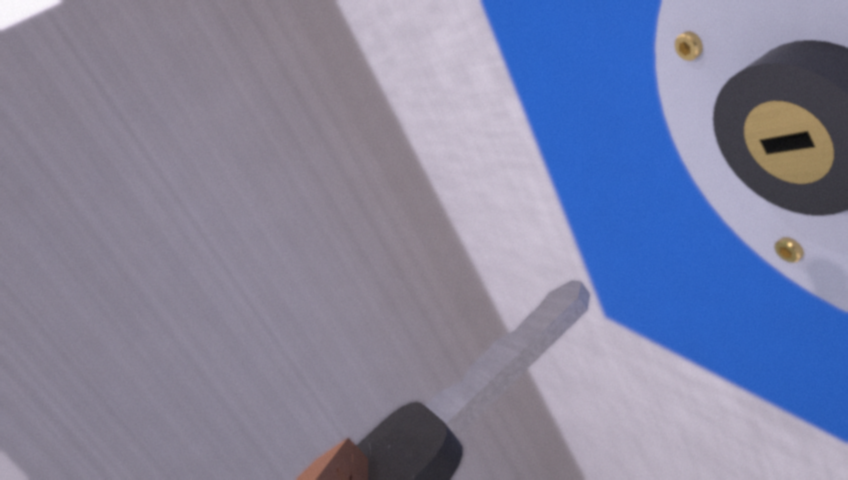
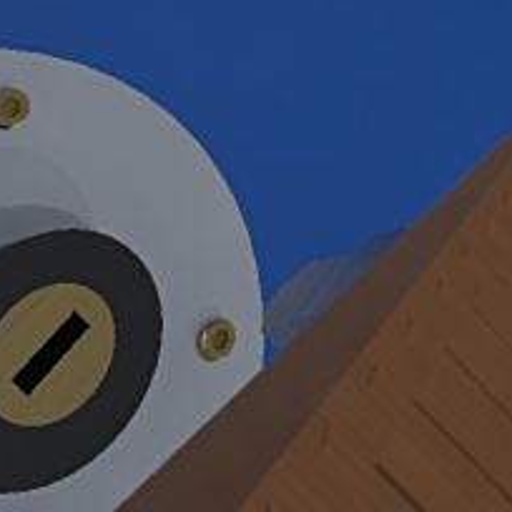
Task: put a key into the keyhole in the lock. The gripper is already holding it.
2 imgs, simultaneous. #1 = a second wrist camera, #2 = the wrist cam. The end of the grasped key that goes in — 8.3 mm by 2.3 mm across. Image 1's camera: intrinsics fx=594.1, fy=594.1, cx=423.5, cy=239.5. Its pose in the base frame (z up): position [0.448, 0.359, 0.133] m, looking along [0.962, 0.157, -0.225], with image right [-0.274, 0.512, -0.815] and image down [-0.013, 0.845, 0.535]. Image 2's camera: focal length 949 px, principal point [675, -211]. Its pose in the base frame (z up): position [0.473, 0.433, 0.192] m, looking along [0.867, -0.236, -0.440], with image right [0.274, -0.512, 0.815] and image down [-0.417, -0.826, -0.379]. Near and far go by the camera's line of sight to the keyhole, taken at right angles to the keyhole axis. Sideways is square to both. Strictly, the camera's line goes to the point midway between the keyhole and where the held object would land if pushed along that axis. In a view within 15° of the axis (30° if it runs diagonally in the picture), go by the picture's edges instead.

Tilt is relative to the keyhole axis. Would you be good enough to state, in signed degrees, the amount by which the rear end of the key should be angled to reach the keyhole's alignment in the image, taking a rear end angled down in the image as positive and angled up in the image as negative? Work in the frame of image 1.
-7°
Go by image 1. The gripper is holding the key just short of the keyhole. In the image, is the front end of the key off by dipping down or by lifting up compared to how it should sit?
up
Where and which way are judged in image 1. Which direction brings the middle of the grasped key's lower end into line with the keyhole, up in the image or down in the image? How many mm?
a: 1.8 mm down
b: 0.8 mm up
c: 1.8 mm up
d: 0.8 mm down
d
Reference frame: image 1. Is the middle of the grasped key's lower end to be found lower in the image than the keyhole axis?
No
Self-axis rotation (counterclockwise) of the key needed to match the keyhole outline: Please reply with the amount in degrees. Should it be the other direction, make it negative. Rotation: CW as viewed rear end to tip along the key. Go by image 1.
0
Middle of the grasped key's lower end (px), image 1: [581, 286]
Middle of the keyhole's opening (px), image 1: [786, 143]
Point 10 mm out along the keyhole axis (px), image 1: [741, 176]
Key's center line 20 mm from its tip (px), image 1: [476, 386]
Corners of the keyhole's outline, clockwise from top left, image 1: [759, 139], [808, 130], [816, 147], [766, 154]
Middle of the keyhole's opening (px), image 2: [51, 352]
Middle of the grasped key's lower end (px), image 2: [281, 305]
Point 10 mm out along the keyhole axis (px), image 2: [99, 341]
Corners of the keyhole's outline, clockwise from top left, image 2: [74, 309], [90, 326], [27, 397], [10, 380]
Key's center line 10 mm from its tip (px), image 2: [339, 285]
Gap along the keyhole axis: 41.1 mm
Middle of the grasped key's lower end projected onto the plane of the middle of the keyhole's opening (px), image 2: [57, 355]
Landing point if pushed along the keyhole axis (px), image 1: [783, 138]
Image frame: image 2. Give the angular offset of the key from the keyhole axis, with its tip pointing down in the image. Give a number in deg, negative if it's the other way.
3
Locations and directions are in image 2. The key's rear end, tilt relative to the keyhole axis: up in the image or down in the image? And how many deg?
3 degrees up
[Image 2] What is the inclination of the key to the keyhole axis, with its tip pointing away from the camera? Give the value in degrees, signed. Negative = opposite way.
6
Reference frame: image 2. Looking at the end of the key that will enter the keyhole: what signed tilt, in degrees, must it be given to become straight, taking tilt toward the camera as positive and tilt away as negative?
6°
